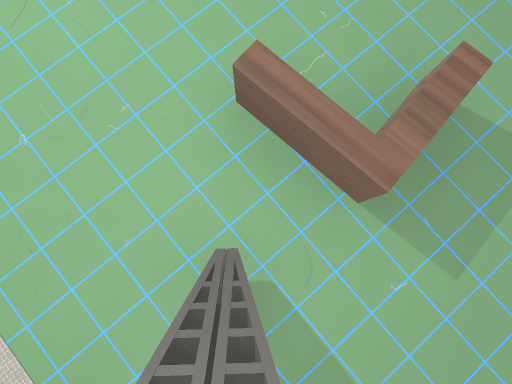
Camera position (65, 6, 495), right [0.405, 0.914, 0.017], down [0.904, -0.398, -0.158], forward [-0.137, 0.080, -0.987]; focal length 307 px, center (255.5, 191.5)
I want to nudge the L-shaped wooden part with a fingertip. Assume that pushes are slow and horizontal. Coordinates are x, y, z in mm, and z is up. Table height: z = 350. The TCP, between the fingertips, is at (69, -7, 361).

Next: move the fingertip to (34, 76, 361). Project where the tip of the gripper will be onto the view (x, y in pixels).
(361, 116)

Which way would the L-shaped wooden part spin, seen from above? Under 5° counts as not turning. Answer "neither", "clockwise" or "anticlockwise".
neither
